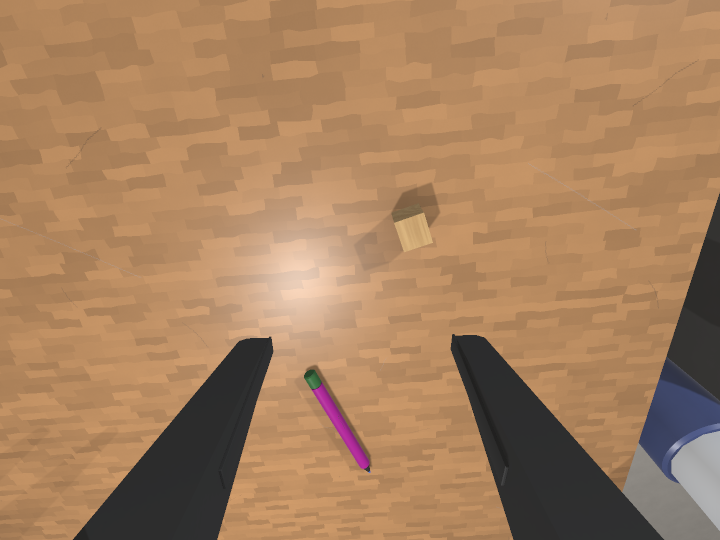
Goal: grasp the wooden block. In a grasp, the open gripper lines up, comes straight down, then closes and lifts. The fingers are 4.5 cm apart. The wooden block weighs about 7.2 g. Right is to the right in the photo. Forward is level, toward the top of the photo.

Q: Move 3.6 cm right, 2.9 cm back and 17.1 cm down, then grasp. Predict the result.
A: It's held firmly, and lifts cleanly.

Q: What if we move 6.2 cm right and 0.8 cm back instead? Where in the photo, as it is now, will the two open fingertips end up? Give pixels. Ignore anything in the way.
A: [512, 368] and [684, 366]
